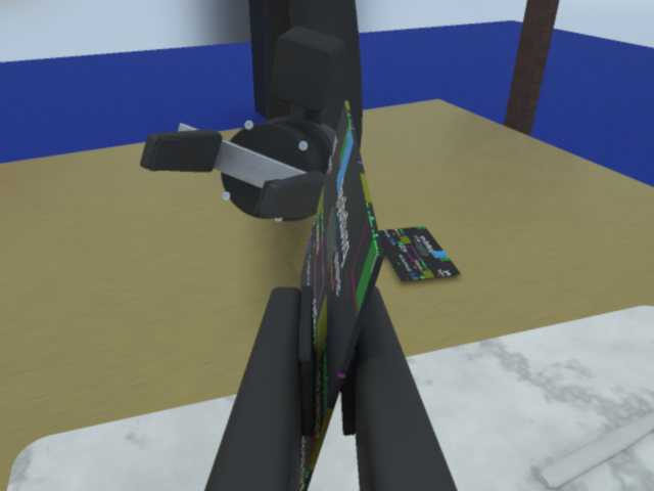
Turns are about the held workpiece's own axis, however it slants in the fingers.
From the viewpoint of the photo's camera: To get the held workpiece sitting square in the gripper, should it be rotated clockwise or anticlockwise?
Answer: anticlockwise
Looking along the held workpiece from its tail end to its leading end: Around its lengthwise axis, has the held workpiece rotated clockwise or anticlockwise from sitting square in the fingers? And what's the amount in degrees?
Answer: clockwise, 15 degrees
